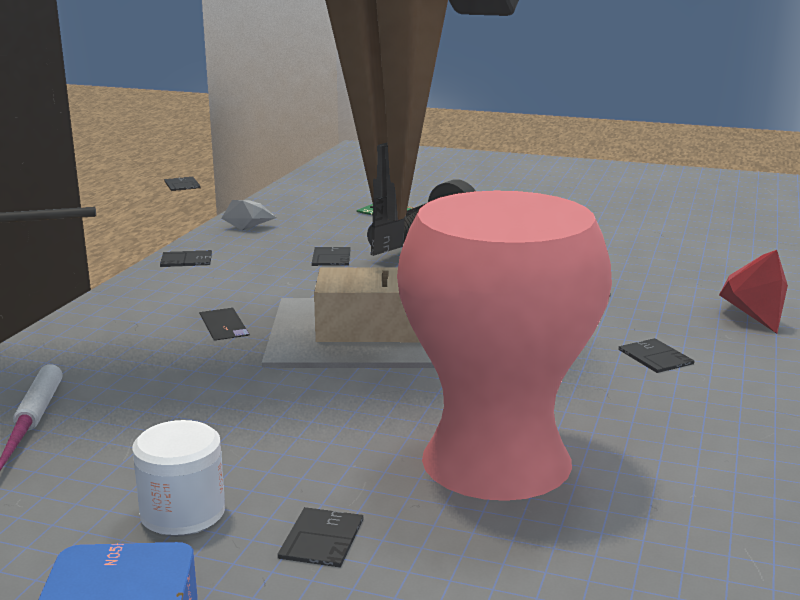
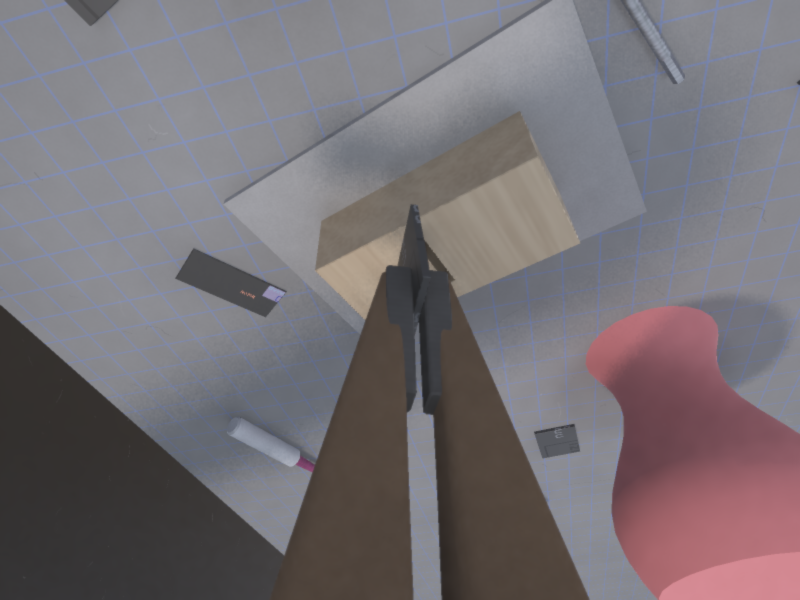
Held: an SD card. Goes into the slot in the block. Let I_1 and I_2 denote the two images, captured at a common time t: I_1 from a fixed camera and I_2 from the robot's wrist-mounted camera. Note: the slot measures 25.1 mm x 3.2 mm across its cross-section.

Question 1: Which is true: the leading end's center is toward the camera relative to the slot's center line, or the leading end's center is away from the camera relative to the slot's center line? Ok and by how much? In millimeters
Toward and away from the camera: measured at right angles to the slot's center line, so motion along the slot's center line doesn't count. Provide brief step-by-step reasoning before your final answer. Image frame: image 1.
Image 1: leading end at (386, 251), slot at (384, 278)
Image 2: leading end at (406, 237), slot at (433, 259)
Let g be the gap along the axis, d the offset away from image 1's camera, and s the offset to the right in image 1
s ≈ 1.3 mm
In image 1 it looks 15.3 mm out along the axis: 0.94 g + 0.35 d = 15.3
In image 2 it looks -7.6 mm out along the axis: 0.66 g - 0.68 d - 0.33 s = -7.6
Solving: g = 9.1 mm, d = 19.4 mm
Answer: away, 19.4 mm

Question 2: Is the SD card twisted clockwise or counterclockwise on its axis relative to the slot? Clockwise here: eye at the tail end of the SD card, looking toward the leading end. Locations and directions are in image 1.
clockwise
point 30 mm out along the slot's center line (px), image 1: (384, 225)
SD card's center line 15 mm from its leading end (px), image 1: (388, 225)
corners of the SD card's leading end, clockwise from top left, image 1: (370, 255), (400, 246), (402, 247), (373, 256)
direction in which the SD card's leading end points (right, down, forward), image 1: [-0.06, 0.93, 0.37]
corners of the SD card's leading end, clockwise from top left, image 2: (410, 203), (417, 204), (403, 268), (396, 267)
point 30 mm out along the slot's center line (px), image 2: (440, 325)
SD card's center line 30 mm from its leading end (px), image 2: (416, 306)
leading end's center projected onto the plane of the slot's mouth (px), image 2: (405, 219)
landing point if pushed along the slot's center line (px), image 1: (387, 266)

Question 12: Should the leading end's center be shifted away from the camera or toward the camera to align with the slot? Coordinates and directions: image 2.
away

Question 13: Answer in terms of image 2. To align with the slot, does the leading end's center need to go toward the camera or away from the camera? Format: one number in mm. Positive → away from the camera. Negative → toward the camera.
17.7
